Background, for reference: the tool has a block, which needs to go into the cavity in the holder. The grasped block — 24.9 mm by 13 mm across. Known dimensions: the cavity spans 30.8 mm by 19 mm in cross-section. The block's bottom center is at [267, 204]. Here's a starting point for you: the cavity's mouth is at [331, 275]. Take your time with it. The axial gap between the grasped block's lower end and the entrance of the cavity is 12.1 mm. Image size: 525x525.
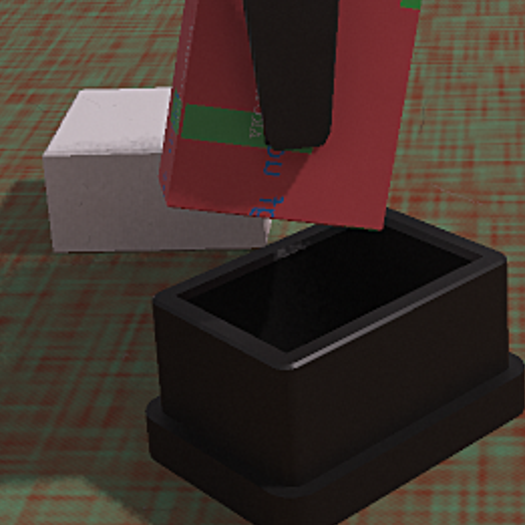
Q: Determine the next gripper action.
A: Swing the block's tail end 13° to the left and 10° nearer to the camera, pivoting on its bottom. Roll it 33° anticlockwise, as seen from its tail end. Move the block 7 mm to the right and 5 mm further from the camera. Then slide it straight in.

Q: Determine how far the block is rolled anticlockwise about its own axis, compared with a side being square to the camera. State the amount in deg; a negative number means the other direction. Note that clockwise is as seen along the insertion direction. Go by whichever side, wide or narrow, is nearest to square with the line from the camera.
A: 10
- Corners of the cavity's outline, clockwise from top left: [184, 295], [369, 213], [475, 256], [287, 348]
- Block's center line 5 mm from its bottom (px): [274, 163]
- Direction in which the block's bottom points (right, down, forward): [-0.16, 0.98, 0.13]
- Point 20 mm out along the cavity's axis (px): [323, 123]
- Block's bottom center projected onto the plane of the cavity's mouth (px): [273, 297]
